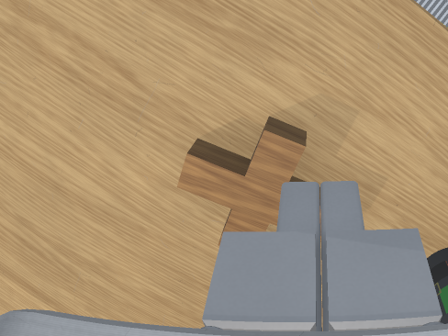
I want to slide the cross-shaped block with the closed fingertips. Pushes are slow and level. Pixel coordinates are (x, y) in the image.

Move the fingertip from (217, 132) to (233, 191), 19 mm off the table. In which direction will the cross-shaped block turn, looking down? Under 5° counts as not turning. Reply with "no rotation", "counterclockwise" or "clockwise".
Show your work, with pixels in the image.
In the image, it goes mostly down.
The center of mass is at (259, 191).
The push's line passes left of the center of mass.
Pushing down, left of the center of mass, turns it counterclockwise.
Answer: counterclockwise
